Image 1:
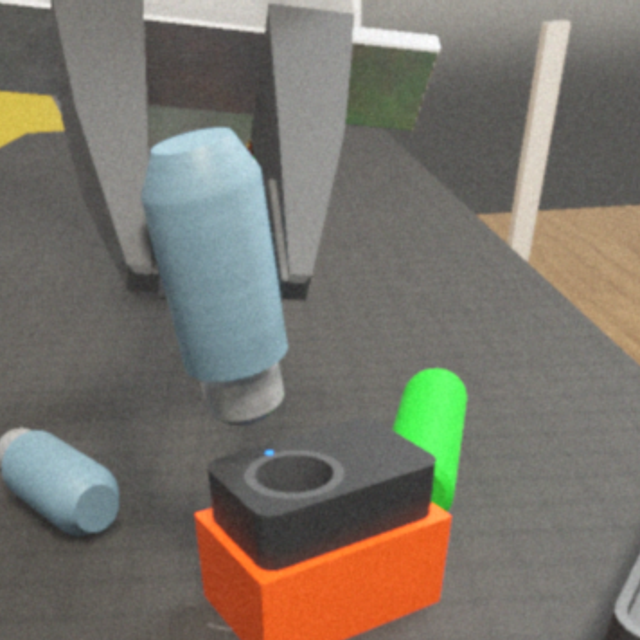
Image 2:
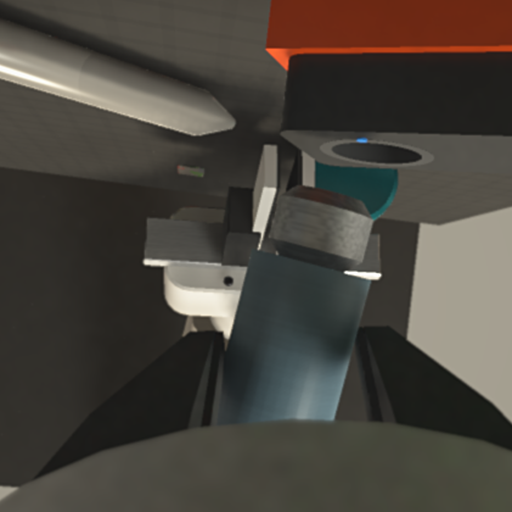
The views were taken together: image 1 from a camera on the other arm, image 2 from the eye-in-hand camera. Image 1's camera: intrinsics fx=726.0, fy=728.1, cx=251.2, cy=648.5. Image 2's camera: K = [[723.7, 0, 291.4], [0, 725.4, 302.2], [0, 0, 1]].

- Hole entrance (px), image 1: x=294, y=473
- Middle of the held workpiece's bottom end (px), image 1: x=247, y=411
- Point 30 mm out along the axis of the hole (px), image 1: x=292, y=346
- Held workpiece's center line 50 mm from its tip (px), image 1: x=198, y=176
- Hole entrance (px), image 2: x=376, y=153
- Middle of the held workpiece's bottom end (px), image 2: x=329, y=194
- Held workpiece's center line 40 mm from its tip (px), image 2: x=278, y=391
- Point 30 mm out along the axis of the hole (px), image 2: x=360, y=294
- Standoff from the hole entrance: 12 mm
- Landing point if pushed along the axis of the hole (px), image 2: x=336, y=135
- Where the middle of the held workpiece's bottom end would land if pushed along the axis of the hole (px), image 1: x=249, y=455
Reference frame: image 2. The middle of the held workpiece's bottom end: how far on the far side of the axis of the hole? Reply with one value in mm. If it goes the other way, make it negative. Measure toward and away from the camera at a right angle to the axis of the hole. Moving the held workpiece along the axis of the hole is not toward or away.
-13
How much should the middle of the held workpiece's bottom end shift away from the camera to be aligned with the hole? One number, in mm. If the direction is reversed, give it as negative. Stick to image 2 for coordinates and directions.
+13
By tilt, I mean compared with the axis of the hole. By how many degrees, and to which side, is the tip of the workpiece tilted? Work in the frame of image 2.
8.4° to the right
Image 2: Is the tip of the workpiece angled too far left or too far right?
Too far right
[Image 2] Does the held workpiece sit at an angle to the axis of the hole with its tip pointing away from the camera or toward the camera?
Toward
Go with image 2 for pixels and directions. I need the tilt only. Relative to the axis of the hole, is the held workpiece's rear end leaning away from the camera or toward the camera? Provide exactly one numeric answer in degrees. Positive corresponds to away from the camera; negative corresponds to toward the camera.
+2.9
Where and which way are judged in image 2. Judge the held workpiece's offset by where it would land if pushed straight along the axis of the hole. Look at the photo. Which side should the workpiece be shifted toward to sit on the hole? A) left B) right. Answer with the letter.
B
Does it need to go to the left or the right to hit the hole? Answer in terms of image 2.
right
